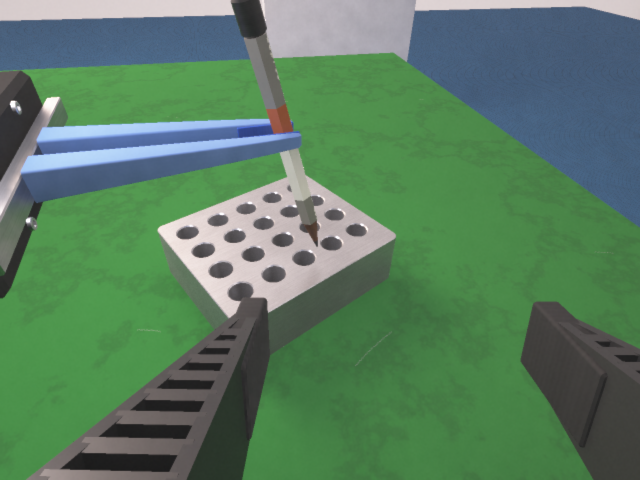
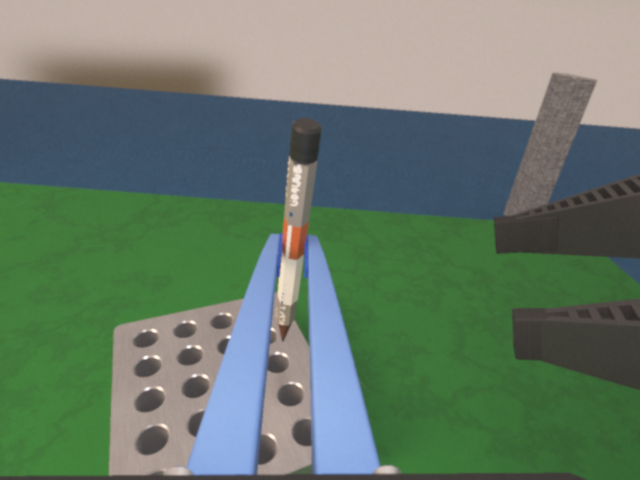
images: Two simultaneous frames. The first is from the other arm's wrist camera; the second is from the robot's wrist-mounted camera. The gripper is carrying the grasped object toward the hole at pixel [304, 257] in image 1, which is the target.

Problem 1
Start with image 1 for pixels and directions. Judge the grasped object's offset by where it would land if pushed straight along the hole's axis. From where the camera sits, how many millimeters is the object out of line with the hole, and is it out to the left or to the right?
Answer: 7 mm, to the right

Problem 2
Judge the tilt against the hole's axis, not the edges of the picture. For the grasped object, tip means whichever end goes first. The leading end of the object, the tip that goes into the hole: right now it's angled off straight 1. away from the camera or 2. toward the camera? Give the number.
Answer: 1

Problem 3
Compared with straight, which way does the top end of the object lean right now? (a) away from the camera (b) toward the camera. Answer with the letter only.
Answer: b

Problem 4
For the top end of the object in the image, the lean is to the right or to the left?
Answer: left

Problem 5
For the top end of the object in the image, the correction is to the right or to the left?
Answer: right

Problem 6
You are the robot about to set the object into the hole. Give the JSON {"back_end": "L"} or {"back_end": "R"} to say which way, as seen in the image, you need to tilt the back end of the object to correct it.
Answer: {"back_end": "R"}
